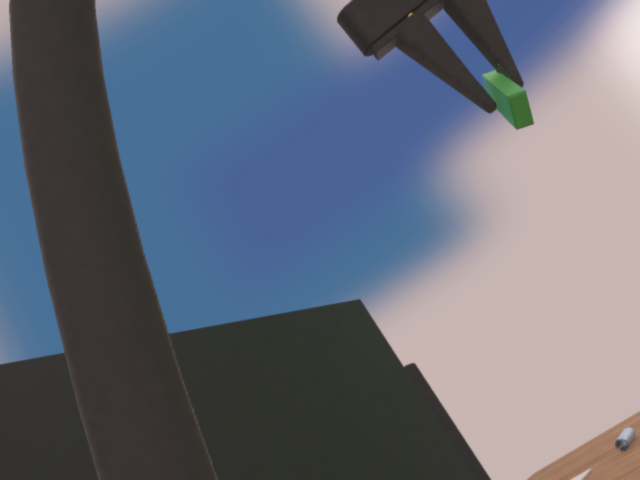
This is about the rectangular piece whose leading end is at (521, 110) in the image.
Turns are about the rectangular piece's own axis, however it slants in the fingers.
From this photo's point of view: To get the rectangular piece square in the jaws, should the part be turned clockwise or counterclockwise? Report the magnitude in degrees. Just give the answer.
18° counterclockwise
